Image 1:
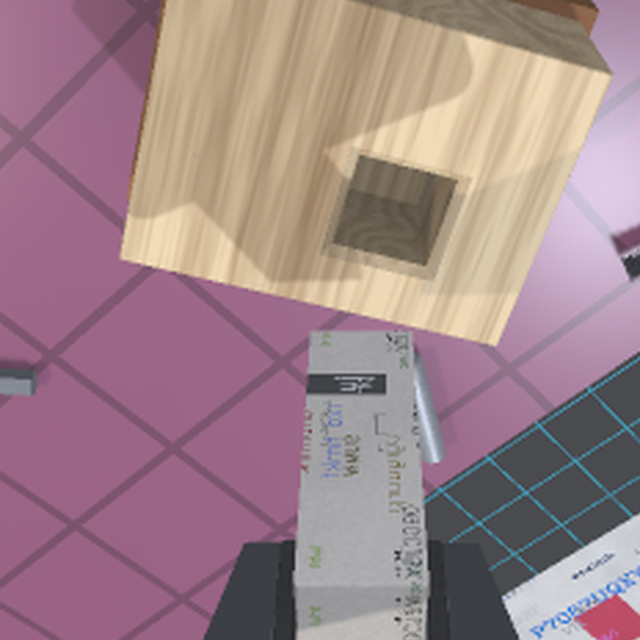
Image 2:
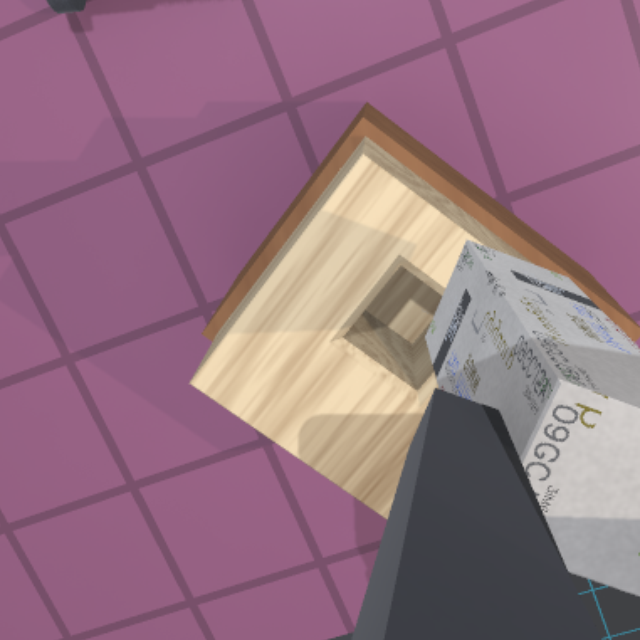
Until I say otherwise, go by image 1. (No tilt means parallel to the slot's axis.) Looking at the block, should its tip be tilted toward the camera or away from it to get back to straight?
away
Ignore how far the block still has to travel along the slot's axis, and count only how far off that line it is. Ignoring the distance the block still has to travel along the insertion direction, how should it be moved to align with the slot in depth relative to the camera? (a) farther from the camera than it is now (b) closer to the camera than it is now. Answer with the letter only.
b
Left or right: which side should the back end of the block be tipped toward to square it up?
Right
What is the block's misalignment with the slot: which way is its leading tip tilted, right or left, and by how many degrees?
Right, 2 degrees
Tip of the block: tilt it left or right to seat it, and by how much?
Left by 2°
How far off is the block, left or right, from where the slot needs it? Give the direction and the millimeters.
8 mm left
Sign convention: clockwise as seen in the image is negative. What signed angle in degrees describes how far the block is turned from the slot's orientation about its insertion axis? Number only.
16
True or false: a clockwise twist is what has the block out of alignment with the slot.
False
